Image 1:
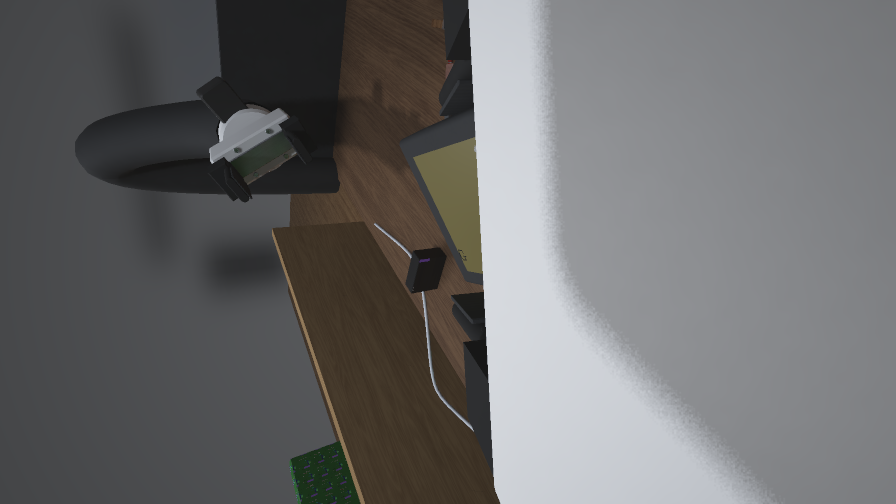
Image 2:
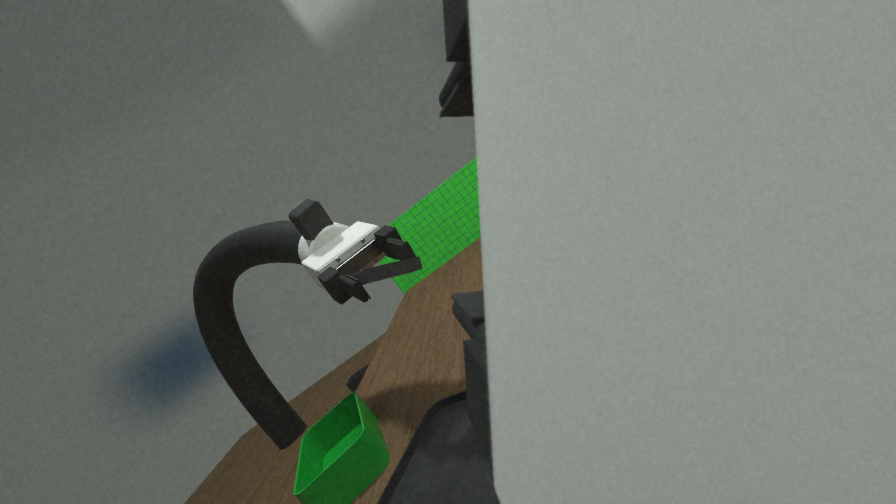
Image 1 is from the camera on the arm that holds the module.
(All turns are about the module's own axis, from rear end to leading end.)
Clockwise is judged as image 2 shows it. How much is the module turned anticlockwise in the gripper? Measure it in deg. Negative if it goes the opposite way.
-25
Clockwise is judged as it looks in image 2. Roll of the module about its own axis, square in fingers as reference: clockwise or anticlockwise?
Clockwise
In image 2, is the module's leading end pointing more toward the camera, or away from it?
Toward
